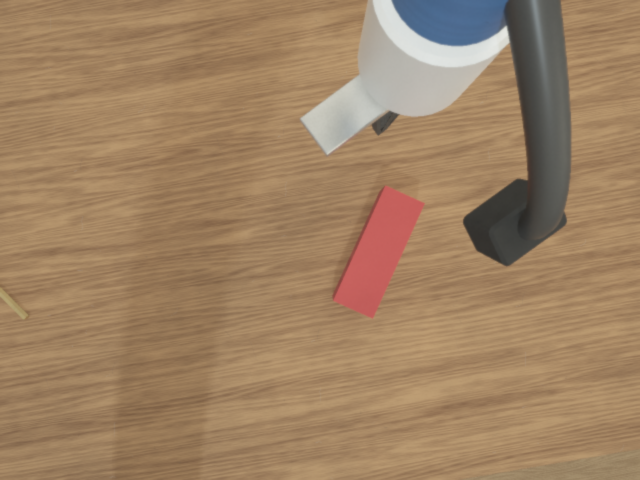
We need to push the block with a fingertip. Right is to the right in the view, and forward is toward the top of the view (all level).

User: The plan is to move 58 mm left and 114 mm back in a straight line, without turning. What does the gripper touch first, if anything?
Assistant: Nothing
